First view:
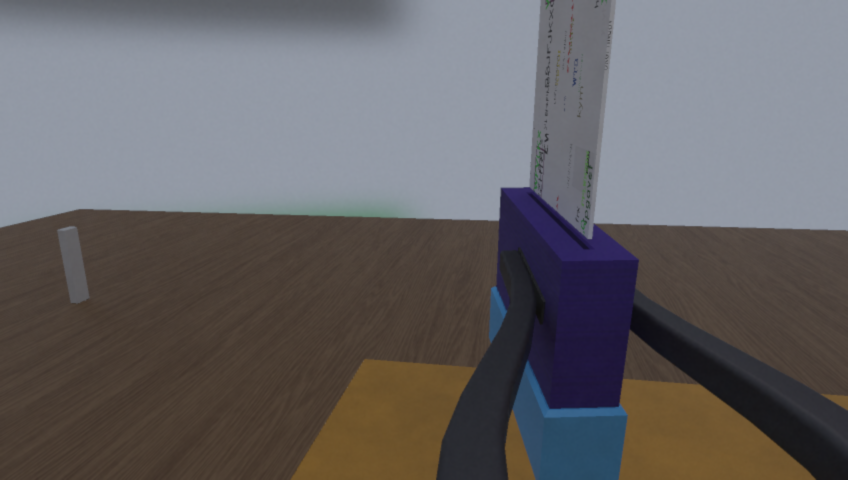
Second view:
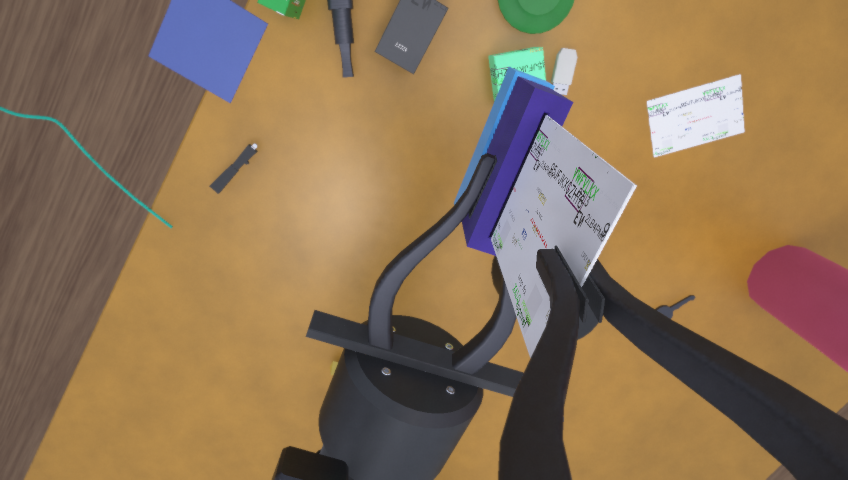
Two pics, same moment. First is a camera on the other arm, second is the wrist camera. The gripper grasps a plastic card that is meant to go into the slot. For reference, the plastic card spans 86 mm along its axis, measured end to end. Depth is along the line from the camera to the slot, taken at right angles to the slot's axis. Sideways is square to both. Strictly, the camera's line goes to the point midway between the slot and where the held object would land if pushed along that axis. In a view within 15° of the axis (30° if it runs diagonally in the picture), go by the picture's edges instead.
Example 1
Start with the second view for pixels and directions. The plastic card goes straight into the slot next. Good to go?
Yes. It's lined up and straight, so guide it straight in.
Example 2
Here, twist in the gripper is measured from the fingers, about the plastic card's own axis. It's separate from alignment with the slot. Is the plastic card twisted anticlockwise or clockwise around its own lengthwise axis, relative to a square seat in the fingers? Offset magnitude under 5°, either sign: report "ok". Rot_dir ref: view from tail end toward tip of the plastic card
clockwise
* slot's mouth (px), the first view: (553, 215)
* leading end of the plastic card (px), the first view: (554, 208)
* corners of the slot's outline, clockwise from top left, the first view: (527, 192), (532, 192), (590, 247), (584, 247)
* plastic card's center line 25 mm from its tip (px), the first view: (562, 111)
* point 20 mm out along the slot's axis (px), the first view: (559, 139)
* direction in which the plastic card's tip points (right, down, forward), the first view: [0.00, 0.95, 0.31]
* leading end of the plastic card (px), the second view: (518, 180)
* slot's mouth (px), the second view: (517, 178)
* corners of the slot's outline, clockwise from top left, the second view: (543, 114), (547, 115), (493, 236), (489, 235)
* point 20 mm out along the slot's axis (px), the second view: (526, 195)
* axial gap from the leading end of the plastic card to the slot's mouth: 1.8 mm
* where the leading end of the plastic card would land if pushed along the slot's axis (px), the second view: (517, 179)
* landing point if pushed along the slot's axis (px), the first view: (554, 215)
